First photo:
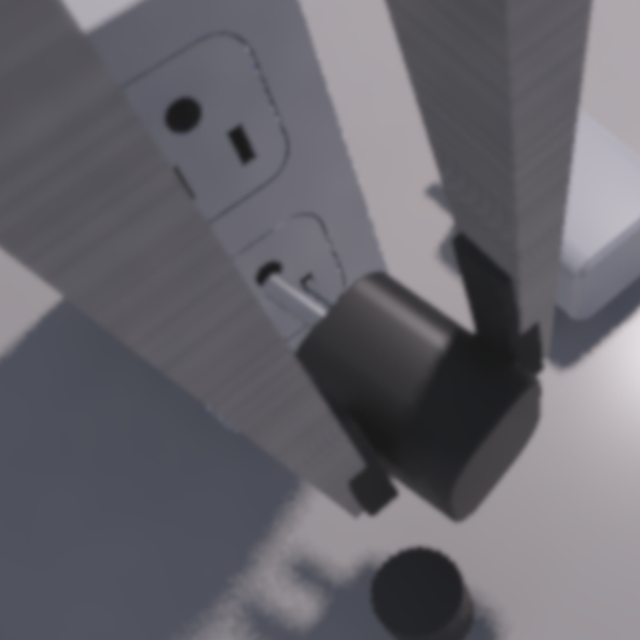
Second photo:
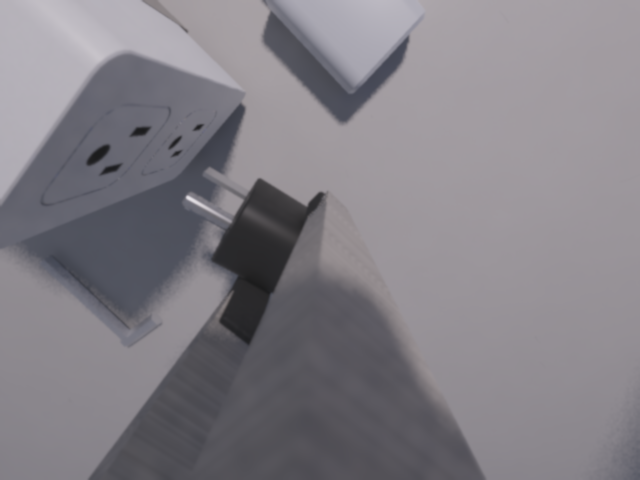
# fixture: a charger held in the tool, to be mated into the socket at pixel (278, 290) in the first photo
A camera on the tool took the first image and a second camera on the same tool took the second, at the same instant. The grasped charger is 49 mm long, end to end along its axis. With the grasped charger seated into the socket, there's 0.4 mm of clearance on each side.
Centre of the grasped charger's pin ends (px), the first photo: (280, 300)
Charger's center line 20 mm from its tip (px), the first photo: (367, 362)
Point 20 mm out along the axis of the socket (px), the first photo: (339, 352)
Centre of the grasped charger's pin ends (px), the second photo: (191, 191)
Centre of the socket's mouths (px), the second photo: (182, 141)
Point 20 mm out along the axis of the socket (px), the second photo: (226, 181)
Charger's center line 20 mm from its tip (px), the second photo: (248, 224)
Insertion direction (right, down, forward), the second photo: [-0.71, -0.66, -0.22]
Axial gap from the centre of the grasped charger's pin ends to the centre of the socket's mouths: 15.4 mm
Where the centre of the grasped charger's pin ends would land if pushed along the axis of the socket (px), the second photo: (150, 155)
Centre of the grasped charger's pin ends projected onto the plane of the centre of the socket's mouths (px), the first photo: (228, 248)

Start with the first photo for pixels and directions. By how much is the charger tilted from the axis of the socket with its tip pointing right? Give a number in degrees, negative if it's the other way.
-9

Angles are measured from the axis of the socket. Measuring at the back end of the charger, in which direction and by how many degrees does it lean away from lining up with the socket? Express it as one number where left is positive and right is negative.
-9°

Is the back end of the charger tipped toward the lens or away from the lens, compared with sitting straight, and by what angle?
Away from the lens, 7°

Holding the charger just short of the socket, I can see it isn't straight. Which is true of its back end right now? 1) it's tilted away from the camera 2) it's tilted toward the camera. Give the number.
1

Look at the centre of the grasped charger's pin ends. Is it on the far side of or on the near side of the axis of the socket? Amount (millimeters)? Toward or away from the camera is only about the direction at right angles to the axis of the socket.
18.4 mm to the near side

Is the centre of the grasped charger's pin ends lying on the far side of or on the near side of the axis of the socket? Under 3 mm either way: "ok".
Near side

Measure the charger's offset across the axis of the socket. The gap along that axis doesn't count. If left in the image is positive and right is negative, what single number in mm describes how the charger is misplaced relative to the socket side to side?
+1.0 mm

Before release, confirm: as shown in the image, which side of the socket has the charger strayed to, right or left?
Left

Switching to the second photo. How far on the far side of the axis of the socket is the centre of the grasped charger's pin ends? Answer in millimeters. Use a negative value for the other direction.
-15.4
